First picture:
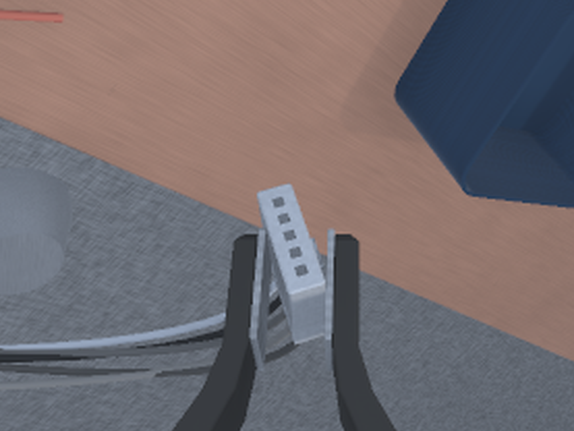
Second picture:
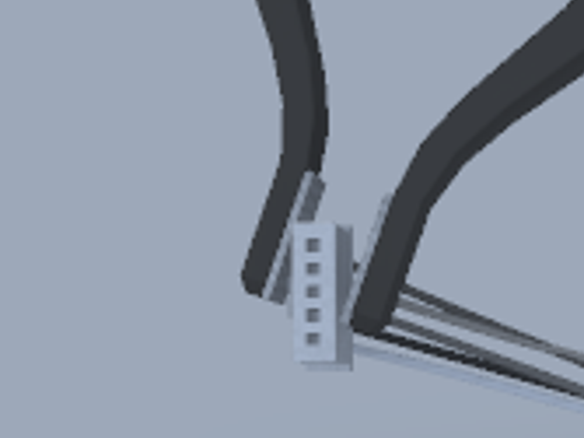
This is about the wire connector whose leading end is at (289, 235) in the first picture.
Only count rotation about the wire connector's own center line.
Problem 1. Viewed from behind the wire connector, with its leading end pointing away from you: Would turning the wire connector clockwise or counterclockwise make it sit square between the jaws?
Counterclockwise

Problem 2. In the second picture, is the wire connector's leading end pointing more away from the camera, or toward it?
Toward

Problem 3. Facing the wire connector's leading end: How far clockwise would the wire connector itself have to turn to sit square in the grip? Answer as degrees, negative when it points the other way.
19
